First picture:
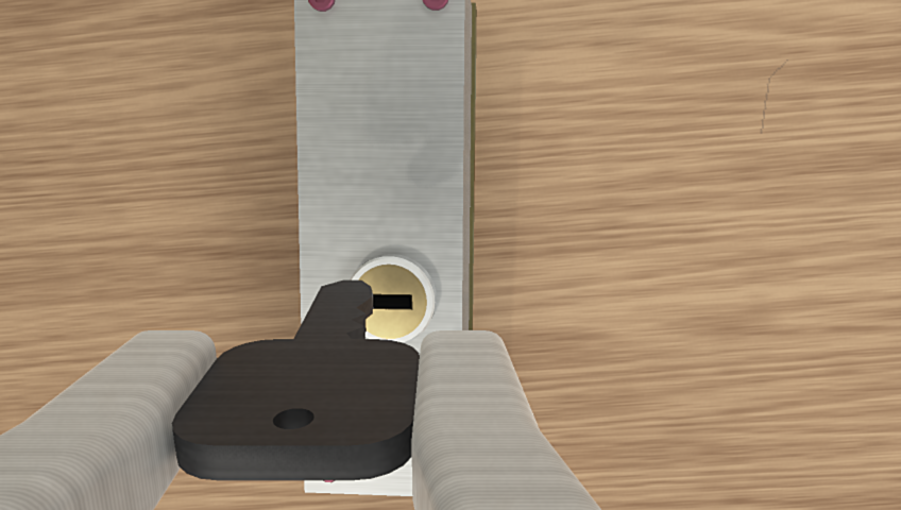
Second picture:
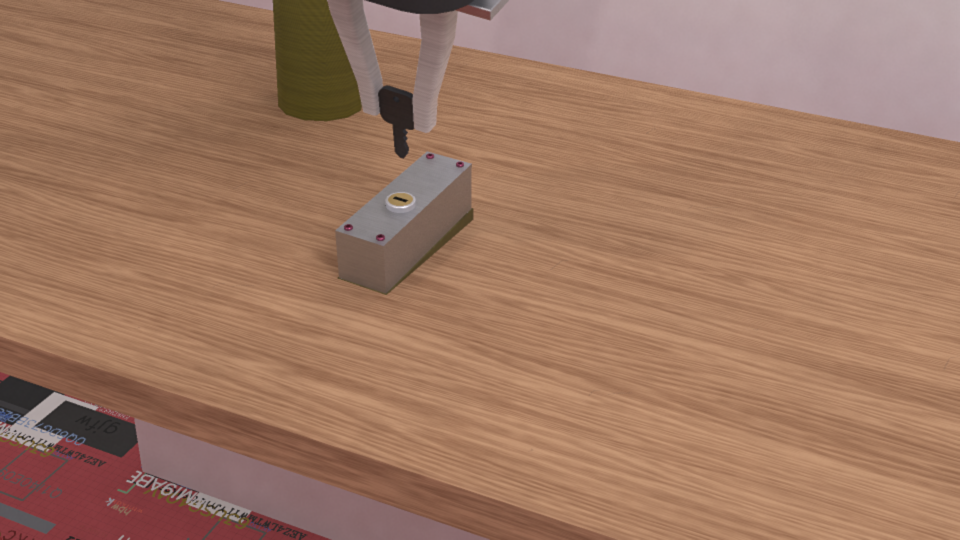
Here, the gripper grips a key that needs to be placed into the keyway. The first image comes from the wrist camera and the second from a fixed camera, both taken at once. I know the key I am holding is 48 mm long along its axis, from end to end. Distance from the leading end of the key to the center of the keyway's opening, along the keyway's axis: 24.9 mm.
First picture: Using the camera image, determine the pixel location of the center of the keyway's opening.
[389, 301]
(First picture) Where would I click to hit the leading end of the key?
[353, 287]
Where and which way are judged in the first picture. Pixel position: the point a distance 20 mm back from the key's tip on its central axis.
[332, 339]
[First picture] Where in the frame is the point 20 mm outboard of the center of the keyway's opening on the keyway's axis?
[370, 324]
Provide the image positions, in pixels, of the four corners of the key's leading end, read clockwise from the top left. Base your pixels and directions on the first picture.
[344, 279], [361, 279], [361, 296], [345, 296]
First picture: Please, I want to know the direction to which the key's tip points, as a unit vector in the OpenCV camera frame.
[0.00, -0.29, 0.96]
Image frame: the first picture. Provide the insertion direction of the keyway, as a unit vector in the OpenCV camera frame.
[0.07, -0.12, 0.99]
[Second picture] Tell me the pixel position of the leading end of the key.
[402, 156]
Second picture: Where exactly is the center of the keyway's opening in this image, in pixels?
[400, 199]
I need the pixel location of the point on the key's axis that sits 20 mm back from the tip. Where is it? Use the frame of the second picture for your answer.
[400, 130]
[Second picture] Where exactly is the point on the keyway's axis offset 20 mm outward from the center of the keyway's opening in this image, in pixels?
[399, 170]
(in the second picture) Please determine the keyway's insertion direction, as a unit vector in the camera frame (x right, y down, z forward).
[-0.01, 0.81, 0.59]
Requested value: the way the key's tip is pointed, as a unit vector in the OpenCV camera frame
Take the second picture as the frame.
[0.01, 0.69, 0.73]
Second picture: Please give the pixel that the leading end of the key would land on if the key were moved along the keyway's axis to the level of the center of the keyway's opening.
[403, 193]
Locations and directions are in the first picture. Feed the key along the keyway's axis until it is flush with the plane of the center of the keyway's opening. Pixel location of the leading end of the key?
[379, 265]
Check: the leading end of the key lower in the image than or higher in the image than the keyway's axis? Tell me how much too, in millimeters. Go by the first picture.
Higher, 7.1 mm
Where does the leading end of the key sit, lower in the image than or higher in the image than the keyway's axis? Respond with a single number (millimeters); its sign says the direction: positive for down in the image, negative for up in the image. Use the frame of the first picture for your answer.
-7.1
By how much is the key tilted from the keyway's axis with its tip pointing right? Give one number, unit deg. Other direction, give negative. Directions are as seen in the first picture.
-4
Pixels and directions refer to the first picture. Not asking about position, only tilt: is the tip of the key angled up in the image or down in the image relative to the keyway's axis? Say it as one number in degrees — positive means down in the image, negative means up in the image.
-10
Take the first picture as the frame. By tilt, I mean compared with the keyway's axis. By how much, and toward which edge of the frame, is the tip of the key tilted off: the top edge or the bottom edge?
10° toward the top edge
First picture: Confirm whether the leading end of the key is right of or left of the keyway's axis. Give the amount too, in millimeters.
Left, 1.8 mm
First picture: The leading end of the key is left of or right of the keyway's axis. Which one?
Left
